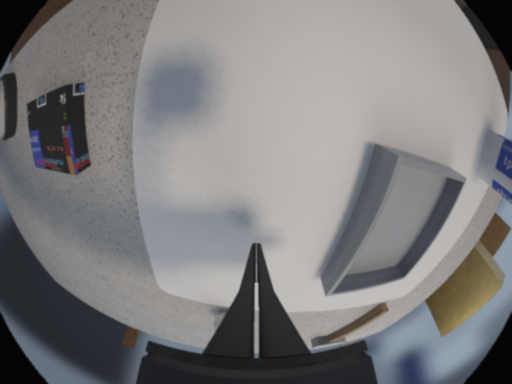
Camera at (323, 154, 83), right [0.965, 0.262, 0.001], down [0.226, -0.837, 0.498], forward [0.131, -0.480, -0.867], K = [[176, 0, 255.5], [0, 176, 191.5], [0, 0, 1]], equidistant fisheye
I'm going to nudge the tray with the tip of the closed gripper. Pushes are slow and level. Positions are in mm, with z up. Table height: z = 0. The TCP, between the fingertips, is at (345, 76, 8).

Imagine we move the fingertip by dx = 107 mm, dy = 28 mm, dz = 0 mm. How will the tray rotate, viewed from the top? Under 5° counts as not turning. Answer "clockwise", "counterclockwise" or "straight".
straight
